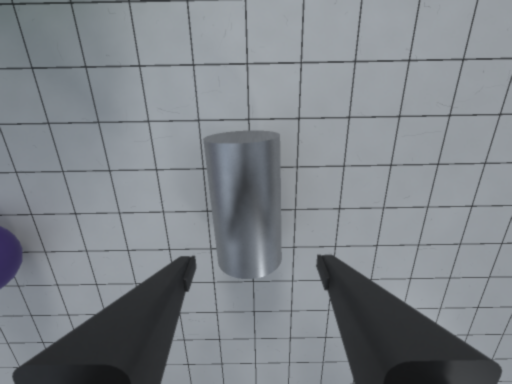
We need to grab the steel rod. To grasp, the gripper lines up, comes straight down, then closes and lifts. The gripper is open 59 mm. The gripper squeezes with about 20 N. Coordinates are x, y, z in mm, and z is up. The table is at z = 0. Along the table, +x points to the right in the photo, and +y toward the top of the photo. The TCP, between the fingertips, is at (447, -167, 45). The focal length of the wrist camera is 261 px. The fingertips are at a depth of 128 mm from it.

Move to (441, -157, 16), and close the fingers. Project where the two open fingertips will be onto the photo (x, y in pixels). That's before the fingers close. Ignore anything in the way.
(195, 217) and (297, 216)

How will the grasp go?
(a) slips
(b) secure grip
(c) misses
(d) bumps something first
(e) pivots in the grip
b

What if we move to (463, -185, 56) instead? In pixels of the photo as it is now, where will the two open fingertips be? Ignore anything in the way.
(228, 308) and (352, 306)

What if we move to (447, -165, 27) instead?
(202, 239) and (309, 237)

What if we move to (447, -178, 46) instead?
(197, 281) and (315, 280)

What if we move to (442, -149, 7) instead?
(198, 197) and (296, 196)

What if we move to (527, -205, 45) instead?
(349, 319) and (457, 318)

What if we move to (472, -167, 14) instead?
(248, 230) and (347, 229)
